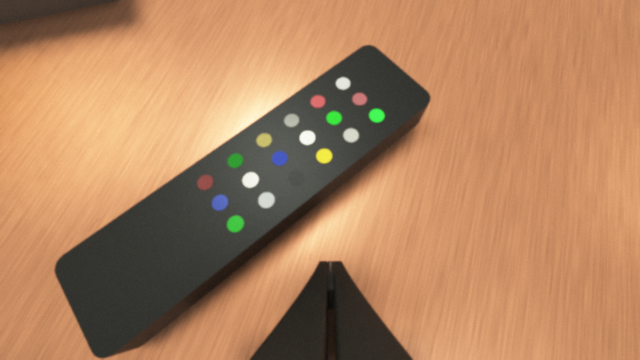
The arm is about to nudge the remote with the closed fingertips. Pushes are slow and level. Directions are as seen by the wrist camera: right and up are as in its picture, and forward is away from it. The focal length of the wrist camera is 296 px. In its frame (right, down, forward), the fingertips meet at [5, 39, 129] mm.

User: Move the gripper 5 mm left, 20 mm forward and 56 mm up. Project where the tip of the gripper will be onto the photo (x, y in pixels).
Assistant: [320, 147]

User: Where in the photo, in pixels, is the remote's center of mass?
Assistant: [262, 181]

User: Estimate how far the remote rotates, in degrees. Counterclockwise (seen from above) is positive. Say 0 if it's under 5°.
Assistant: 16
